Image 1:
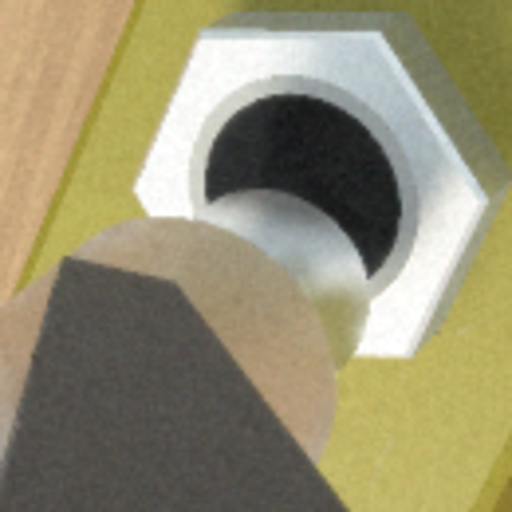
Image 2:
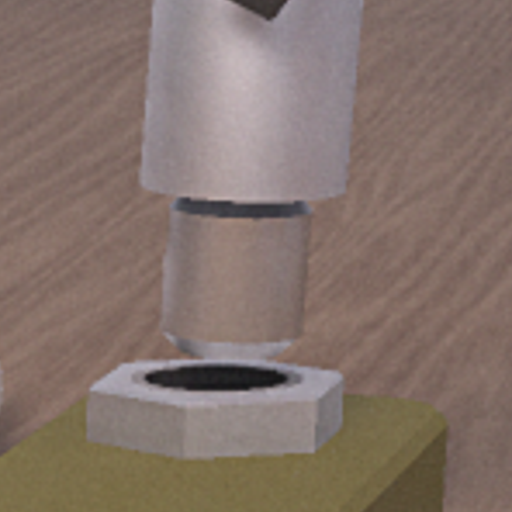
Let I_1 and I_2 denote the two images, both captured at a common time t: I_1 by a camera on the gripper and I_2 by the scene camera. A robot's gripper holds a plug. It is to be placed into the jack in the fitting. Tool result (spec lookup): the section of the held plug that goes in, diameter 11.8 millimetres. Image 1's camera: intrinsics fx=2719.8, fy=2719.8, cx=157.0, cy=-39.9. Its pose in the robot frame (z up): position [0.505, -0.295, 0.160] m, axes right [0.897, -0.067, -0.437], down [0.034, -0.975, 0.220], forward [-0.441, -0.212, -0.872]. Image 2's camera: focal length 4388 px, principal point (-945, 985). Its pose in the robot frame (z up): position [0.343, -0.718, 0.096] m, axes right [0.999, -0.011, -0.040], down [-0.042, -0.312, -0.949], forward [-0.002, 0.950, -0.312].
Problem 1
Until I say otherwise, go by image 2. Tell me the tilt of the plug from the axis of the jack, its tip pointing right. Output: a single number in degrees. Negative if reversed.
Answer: -2
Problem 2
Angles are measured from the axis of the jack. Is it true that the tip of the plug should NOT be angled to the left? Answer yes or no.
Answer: yes
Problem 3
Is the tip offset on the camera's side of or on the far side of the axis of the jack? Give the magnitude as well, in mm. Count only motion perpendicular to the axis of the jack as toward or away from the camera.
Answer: Camera's side, 3.8 mm
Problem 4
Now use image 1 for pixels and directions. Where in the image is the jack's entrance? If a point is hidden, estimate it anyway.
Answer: (301, 196)
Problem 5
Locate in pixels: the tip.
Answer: (282, 278)
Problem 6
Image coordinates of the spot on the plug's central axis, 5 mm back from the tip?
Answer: (249, 309)
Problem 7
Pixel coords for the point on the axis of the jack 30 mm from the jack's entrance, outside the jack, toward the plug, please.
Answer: (56, 380)
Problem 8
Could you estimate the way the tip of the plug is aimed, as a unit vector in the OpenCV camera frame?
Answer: [0.40, -0.23, 0.88]
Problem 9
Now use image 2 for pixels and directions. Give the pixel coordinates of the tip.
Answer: (228, 351)
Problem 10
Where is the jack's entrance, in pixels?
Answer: (216, 378)
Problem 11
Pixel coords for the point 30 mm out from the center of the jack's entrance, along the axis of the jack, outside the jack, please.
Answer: (231, 25)
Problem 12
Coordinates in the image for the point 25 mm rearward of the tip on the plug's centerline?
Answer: (253, 54)
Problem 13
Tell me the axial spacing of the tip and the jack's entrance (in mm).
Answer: 3.1 mm
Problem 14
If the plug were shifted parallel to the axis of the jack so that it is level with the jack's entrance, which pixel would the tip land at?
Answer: (227, 387)
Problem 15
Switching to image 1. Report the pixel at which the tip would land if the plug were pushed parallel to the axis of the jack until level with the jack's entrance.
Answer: (303, 261)
